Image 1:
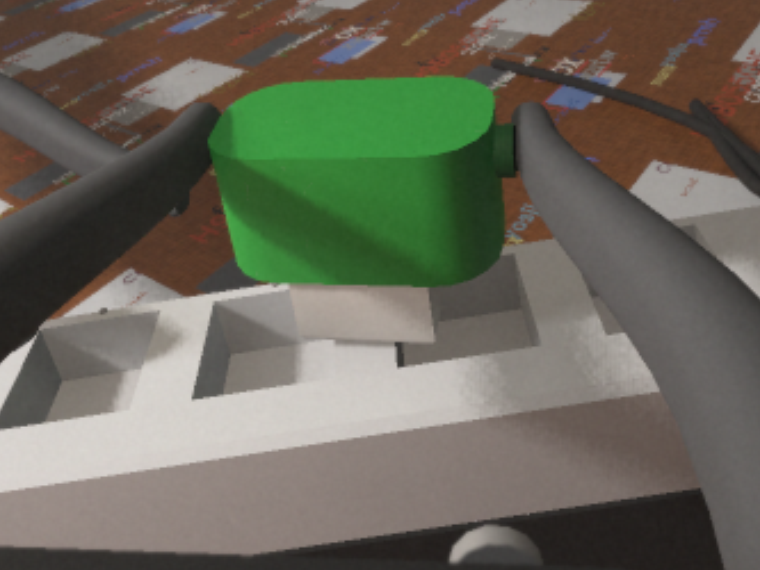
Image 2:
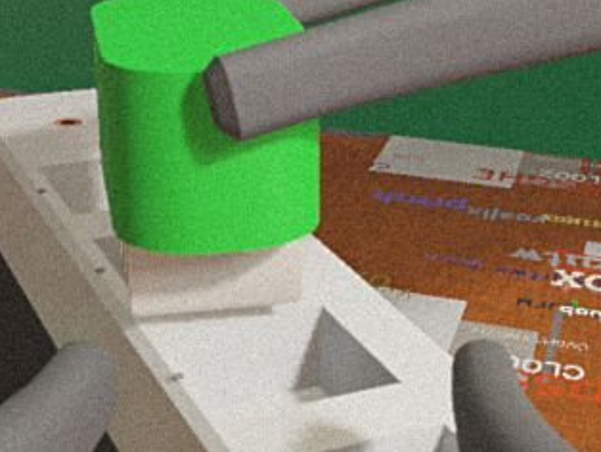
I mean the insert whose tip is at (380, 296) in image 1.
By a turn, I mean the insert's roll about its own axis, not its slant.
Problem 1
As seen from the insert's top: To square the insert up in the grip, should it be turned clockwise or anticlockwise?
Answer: anticlockwise
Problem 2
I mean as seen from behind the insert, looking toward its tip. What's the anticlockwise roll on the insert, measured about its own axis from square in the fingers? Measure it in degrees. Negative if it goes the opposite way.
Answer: -9
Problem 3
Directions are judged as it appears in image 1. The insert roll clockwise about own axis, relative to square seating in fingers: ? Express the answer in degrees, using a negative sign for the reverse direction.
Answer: 9
